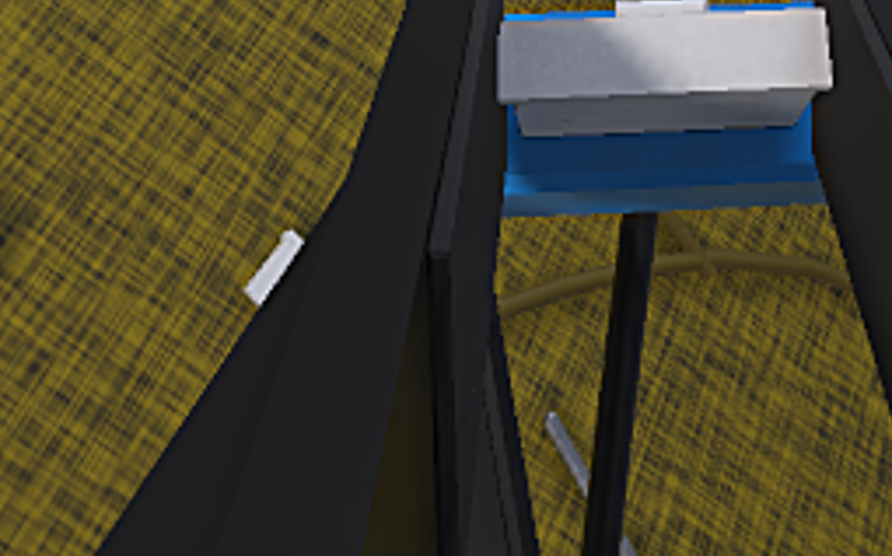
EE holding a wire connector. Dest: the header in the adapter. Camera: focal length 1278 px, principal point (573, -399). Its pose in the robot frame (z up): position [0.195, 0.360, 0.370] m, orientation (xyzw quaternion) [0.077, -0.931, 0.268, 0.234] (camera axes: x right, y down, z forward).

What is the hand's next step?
It's lined up and straight, so push it straight in.

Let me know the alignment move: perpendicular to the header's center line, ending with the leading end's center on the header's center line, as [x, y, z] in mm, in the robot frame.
[0.0, -0.1, 0.0]

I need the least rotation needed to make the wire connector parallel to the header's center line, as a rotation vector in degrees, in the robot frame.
[0, 0, 0]

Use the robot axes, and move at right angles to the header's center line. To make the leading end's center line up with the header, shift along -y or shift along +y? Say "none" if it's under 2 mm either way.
none

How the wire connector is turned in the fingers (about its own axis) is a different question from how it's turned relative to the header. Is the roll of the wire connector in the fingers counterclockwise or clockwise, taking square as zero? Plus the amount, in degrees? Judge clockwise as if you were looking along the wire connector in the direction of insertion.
2° counterclockwise
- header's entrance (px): (657, 99)
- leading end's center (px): (657, 100)
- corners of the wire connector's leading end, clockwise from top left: (520, 75), (789, 63), (797, 125), (521, 137)
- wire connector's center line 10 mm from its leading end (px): (661, 74)
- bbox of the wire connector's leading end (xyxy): [520, 63, 797, 137]
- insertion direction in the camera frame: [0.02, 0.54, 0.84]

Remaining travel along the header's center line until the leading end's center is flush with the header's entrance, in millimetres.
Hard to tell from nearly end-on: about 0 to 5 mm. A look from the side would settle it.
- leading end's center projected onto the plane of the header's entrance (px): (657, 100)
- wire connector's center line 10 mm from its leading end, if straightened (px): (661, 73)
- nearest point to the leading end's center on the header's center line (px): (657, 99)
